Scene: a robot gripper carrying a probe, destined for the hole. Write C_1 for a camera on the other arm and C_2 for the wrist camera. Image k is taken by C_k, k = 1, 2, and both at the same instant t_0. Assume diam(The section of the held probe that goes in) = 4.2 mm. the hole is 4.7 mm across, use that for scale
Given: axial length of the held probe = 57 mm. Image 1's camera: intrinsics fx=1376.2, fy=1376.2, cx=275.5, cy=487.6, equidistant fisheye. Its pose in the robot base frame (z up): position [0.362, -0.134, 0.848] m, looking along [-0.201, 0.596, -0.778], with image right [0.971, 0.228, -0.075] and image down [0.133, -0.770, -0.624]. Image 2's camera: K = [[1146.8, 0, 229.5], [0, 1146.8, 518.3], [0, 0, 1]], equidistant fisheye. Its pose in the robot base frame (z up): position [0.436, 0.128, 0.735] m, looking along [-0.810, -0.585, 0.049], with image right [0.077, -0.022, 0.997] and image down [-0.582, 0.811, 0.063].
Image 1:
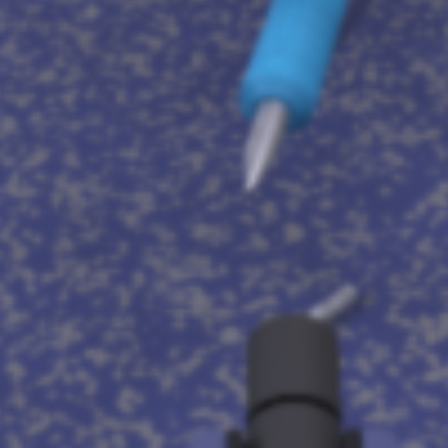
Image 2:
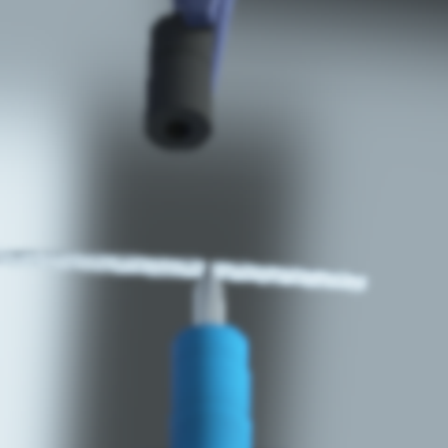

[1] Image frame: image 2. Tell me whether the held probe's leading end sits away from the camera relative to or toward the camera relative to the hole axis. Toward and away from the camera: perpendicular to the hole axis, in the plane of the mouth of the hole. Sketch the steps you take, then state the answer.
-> Image 2: tip at [208, 262], hole at [178, 129]
Image 1: tip at [248, 190], hole at [293, 345]
Let g be the gap along the axis, d the offset away from image 2's camera, and s the offset to the right in image 2
s ≈ 5.1 mm
In image 2 it looks 20.1 mm out along the axis: 0.74 g + 0.67 d - 0.01 s = 20.1
In image 1 it looks -5.4 mm across the axis (right is positive): -1.0 d - 0.03 s = -5.4
Solving: g = 22.5 mm, d = 5.2 mm
So: Away
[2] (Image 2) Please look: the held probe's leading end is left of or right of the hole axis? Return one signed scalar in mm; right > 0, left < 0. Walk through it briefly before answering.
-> Tip at [208, 262], hole at [178, 129]
Gap along the axis ≈ 22.4 mm
Pushed straight in, it lands at [209, 151]
Its miss has a component of 31.9 px right
Scale that way ≈ 6.23 px/mm
Offset = 31.9 / 6.23 = 5.1 mm
So: 5.1
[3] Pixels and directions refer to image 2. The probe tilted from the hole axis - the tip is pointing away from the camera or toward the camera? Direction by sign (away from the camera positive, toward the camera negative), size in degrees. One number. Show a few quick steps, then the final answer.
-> Tip at [208, 262]
30 mm back along its center line: [209, 414]
If it were straight, that would be at [207, 438]
The difference has a component of 20.0 px toward the camera
At about 3.31 px/mm, that's 20.0 / 3.31 = 6.0 mm
Its rear end leans asin(6.0 / 30) = 12° that way, so its tip points away from the camera
So: 12
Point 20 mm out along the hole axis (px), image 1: [291, 230]
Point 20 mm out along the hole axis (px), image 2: [175, 228]
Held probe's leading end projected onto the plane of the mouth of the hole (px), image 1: [246, 317]
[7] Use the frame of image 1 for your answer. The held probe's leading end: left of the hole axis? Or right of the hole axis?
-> Left
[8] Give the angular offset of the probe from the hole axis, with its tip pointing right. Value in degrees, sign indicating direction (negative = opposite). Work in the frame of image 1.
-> -12
